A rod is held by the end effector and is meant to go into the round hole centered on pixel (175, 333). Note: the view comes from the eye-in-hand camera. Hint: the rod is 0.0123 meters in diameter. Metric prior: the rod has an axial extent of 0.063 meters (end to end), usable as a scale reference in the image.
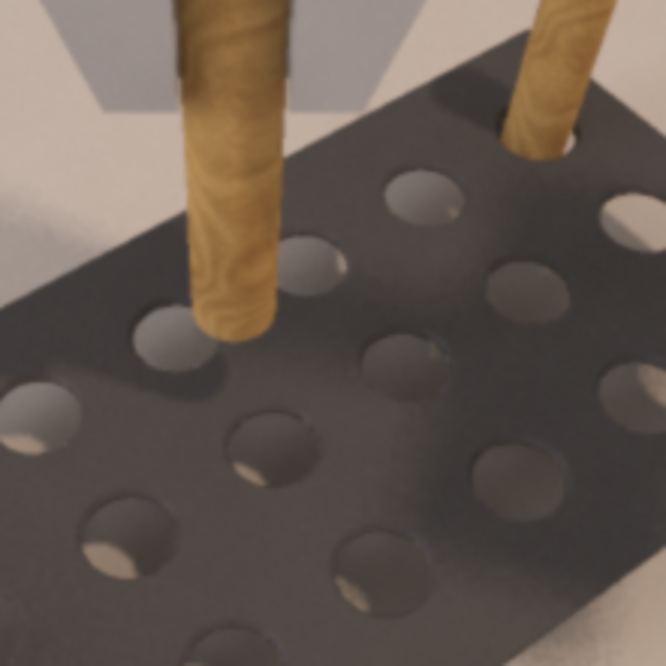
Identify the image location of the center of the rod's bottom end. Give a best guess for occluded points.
(233, 308)

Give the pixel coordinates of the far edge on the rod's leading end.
(232, 277)

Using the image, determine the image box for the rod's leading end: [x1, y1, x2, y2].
[192, 277, 275, 341]

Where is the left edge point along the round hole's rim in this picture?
(132, 335)

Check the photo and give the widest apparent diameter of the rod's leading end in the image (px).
82

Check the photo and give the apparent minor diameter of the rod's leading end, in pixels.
64

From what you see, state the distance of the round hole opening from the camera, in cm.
18.1 cm

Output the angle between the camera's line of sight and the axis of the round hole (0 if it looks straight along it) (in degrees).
40

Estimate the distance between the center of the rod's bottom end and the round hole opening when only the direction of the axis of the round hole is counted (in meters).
0.019

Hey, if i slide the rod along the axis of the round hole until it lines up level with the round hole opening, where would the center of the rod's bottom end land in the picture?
(234, 385)

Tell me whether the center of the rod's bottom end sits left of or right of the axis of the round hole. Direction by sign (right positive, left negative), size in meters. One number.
0.009

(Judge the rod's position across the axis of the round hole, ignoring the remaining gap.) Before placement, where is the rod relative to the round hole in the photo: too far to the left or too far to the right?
It's too far to the right.

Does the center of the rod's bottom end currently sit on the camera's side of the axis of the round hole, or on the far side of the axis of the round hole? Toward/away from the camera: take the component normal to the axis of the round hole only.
Camera's side

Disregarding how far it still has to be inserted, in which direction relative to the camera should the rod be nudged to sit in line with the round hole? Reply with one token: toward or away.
away

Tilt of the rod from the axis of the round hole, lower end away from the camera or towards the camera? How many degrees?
0 degrees
